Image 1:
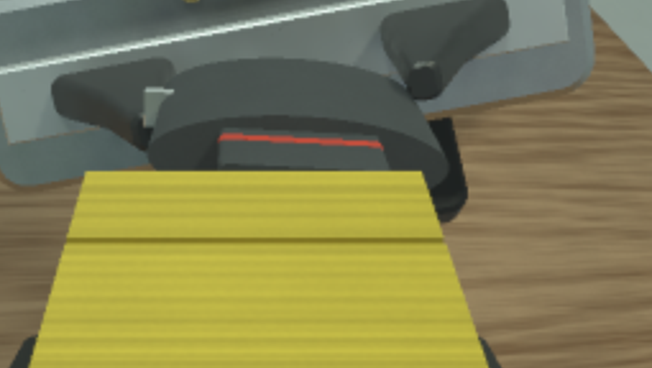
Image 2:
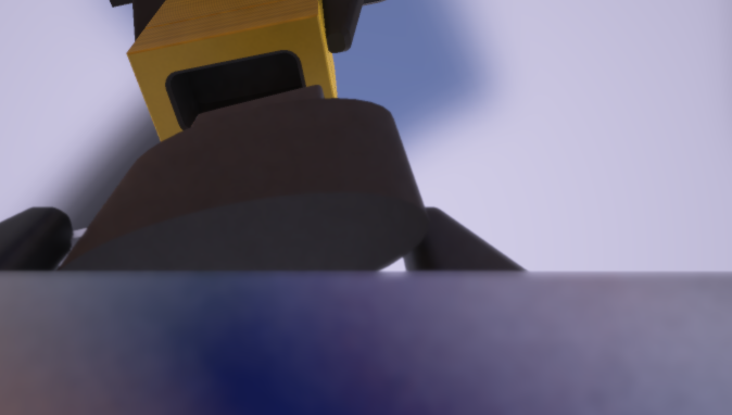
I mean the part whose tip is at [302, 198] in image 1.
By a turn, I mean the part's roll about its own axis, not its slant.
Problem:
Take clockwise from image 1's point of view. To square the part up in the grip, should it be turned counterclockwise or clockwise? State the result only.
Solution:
counterclockwise
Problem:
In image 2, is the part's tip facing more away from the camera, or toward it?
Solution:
away
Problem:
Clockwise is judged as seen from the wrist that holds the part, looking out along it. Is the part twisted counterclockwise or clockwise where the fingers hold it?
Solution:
counterclockwise
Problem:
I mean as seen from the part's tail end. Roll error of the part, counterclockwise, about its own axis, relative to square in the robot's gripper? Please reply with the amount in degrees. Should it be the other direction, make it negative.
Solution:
14
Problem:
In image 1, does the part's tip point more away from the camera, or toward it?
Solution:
toward
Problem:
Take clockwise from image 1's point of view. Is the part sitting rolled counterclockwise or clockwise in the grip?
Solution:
clockwise
